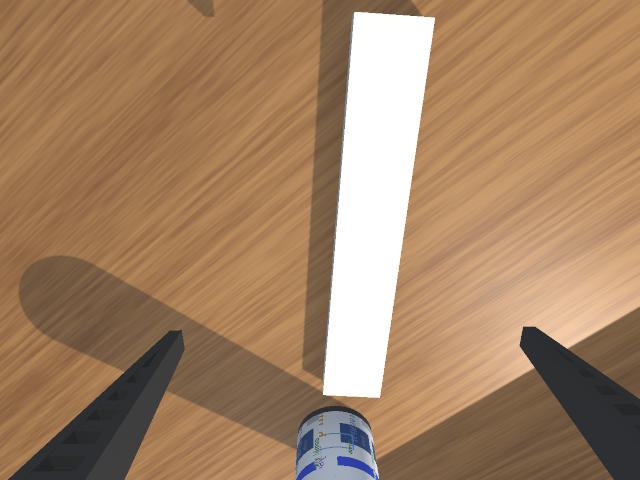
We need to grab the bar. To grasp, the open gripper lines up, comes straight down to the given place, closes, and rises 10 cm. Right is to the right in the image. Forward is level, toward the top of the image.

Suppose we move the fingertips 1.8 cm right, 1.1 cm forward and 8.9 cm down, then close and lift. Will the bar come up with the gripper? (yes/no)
no
